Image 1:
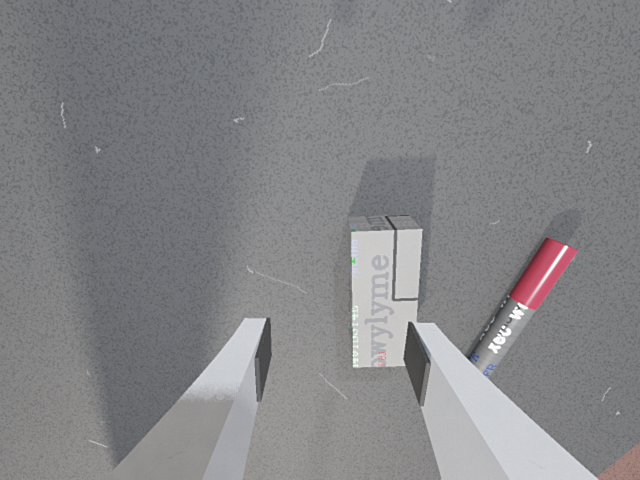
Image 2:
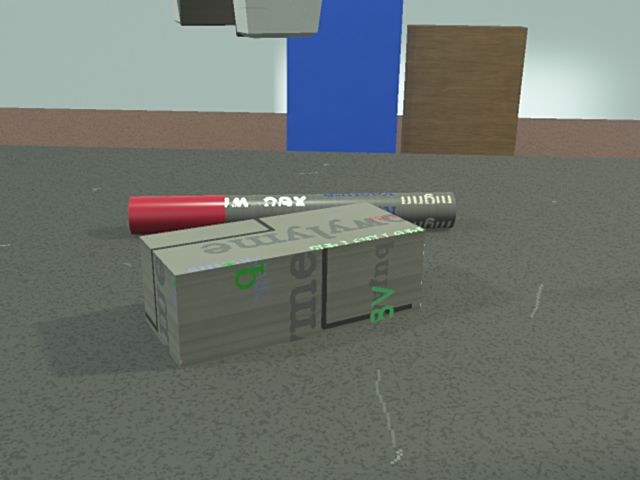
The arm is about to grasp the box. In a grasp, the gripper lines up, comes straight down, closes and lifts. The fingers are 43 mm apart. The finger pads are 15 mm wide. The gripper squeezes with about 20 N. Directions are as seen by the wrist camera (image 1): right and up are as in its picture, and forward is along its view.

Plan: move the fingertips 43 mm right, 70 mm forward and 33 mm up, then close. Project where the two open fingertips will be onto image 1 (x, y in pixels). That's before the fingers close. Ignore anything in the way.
[370, 237] and [449, 239]

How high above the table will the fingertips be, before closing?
13 mm

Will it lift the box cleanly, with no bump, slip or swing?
No

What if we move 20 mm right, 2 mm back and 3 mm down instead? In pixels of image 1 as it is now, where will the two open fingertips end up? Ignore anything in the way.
[333, 346] and [470, 350]

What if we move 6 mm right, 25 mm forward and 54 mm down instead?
[294, 452] and [402, 455]

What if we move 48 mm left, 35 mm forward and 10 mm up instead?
[173, 287] and [272, 290]

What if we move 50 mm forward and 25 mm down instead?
[287, 357] and [377, 359]

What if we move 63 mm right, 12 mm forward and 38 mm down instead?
[451, 433] and [571, 436]

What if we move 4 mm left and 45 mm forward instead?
[277, 306] and [370, 309]

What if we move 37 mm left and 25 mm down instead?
[156, 413] and [290, 417]

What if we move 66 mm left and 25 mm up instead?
[66, 258] and [199, 261]
